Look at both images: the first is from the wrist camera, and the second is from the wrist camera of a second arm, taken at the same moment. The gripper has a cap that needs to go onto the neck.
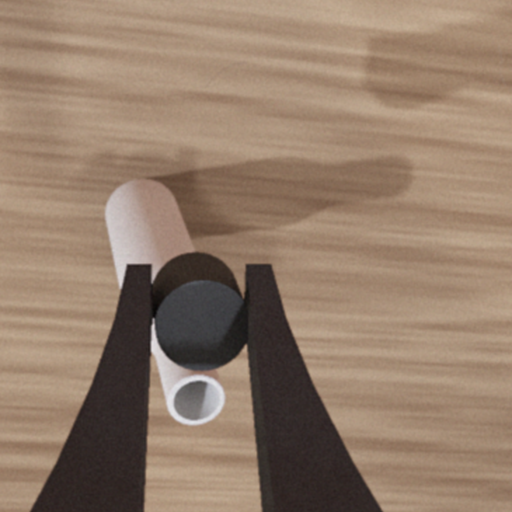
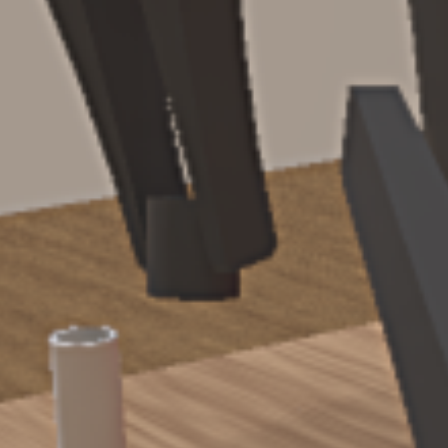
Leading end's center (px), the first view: (194, 293)
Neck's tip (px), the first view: (196, 400)
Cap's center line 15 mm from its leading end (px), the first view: (201, 322)
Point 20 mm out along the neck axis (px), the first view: (215, 464)
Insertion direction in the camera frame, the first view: [-0.15, -0.39, 0.91]
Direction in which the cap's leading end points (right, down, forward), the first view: [-0.07, -0.24, 0.97]
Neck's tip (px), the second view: (83, 335)
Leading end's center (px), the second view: (193, 297)
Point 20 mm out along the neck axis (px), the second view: (74, 215)
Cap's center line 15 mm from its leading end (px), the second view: (193, 209)
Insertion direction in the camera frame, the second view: [0.08, 0.99, 0.07]
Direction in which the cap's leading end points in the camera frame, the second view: [-0.01, 1.00, -0.09]
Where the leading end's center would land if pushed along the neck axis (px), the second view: (194, 305)
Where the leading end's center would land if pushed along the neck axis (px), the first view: (193, 289)
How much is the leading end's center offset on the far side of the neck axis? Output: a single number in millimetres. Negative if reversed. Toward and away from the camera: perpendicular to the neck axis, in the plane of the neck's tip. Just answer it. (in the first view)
-23.5
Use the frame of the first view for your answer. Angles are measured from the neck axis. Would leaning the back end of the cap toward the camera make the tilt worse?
Yes
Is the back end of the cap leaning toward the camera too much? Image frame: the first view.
Yes
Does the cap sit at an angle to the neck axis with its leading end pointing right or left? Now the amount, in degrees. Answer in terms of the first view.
Right, 2.0 degrees
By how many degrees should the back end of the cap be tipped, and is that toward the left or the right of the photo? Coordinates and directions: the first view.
2.0°, toward the right.
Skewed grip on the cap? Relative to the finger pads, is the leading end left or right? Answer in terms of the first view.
Left
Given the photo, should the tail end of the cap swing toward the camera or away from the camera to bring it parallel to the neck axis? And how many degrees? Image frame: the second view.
Toward, 9.2 degrees
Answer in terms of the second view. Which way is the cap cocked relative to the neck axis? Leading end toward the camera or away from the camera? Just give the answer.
Toward
